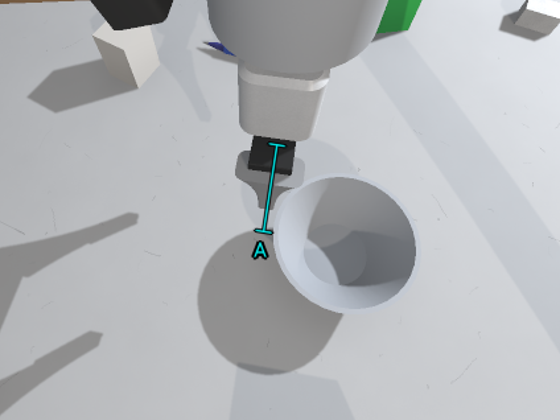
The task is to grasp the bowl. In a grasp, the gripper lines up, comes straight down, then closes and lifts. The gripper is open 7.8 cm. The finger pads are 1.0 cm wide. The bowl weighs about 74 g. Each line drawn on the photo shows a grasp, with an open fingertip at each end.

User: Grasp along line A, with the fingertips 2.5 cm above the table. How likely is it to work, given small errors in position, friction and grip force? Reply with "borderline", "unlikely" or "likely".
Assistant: unlikely
